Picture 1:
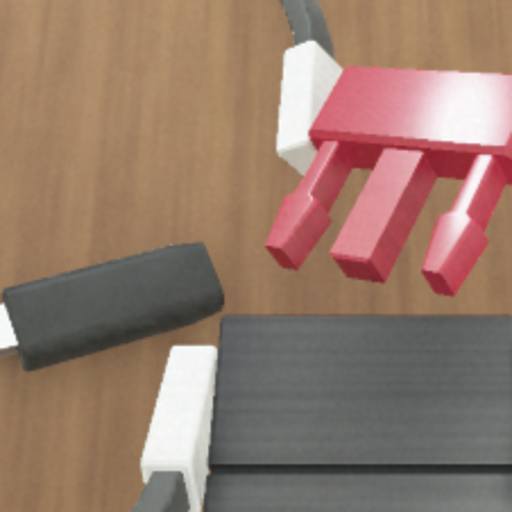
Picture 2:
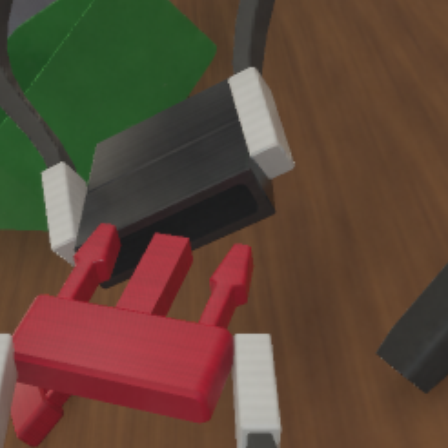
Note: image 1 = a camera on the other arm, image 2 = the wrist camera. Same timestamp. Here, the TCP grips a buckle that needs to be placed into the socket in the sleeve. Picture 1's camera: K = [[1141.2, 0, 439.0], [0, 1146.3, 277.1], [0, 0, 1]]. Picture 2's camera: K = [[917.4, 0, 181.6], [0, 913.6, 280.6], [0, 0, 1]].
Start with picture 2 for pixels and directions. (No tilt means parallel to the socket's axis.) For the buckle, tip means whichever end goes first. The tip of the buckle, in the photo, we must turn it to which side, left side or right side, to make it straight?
left

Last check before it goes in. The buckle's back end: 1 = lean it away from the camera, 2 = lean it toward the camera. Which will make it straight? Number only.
2

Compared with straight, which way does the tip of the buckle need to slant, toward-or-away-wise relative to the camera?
Away from the camera

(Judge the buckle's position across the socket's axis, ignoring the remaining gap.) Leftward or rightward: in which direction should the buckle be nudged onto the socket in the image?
Leftward

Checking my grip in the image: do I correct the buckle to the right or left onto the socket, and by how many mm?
Left, 0.7 mm

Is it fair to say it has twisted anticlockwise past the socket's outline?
No

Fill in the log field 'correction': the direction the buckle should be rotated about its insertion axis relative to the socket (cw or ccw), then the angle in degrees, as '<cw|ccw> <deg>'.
ccw 23

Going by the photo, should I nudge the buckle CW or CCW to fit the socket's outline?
Nudge it 23° CCW.

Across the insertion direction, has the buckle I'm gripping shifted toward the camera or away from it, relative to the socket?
It has shifted toward the camera.

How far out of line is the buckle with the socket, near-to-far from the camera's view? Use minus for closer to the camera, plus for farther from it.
-3.1 mm

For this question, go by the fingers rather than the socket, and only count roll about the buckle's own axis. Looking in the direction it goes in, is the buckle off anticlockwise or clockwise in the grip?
anticlockwise
